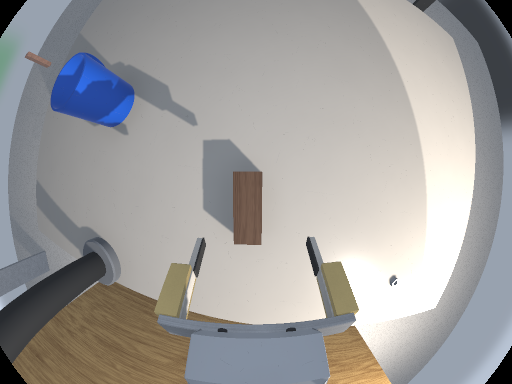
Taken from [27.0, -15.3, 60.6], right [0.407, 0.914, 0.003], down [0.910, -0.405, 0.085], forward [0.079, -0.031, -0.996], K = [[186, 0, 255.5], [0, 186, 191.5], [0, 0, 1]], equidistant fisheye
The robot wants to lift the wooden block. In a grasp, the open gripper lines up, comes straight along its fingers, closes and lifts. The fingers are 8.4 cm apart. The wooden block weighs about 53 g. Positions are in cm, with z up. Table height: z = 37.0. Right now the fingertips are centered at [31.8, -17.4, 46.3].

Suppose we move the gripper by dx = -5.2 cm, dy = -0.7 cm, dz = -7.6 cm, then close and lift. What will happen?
It's held firmly, and lifts cleanly.

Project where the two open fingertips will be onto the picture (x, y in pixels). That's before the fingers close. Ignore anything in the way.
[198, 183] and [268, 182]
